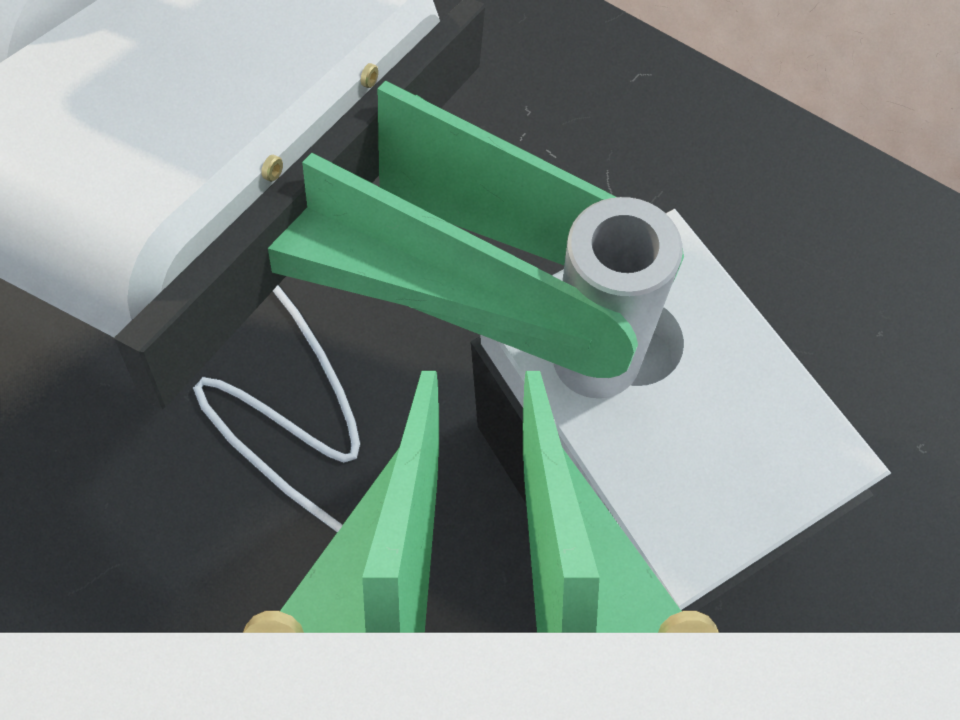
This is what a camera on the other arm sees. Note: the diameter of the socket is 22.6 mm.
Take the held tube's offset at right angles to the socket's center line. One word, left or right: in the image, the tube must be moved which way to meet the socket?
right

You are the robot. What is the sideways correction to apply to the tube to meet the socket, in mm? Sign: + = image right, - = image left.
+7.1 mm

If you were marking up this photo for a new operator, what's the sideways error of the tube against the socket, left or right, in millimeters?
Left, 7.1 mm

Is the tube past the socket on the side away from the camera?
No

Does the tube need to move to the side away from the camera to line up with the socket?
Yes
